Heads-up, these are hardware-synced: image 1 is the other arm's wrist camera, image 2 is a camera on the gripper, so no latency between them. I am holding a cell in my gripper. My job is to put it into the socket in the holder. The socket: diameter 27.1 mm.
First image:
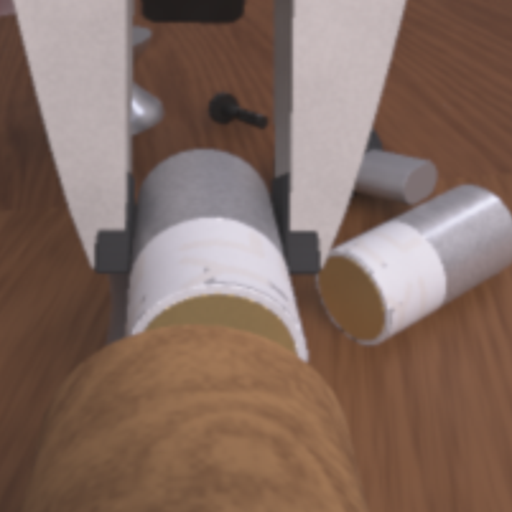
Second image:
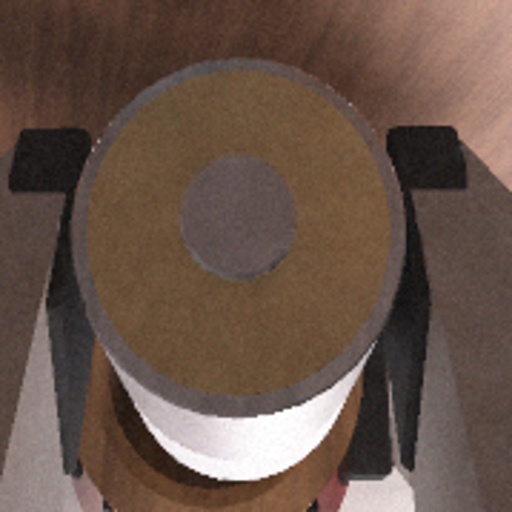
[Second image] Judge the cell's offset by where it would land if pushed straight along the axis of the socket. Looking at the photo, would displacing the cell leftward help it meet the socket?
Yes
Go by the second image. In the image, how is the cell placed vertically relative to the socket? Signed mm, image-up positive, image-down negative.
-1 mm
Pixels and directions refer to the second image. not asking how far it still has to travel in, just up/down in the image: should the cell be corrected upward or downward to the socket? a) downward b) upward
b
